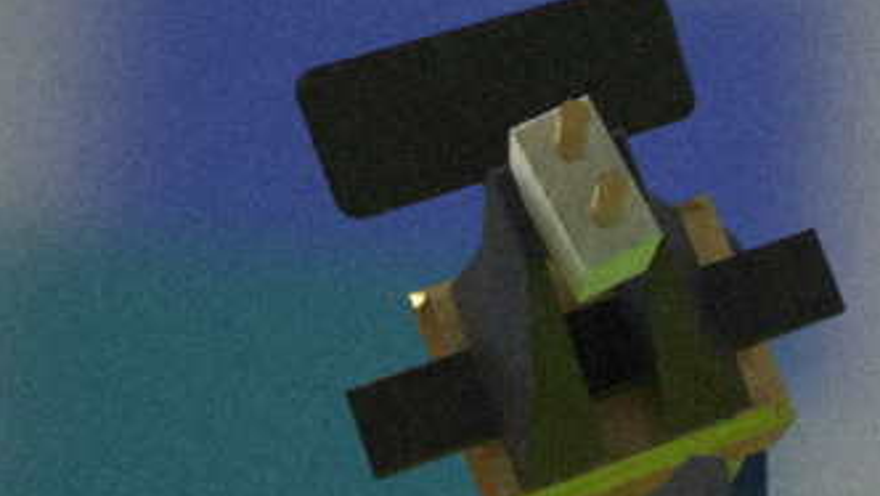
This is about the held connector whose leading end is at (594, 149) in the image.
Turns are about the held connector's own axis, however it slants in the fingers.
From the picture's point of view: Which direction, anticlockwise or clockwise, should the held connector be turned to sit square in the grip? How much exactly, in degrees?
8.0° clockwise

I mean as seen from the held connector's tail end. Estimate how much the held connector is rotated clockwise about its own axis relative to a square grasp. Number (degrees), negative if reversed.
8.0
